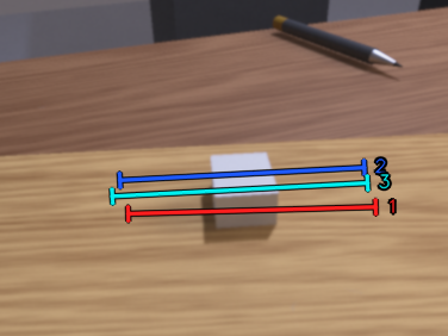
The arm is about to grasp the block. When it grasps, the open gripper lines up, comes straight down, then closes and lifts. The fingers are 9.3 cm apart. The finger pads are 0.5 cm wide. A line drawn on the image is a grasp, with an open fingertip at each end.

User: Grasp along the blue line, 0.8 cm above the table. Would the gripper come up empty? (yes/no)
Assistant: no
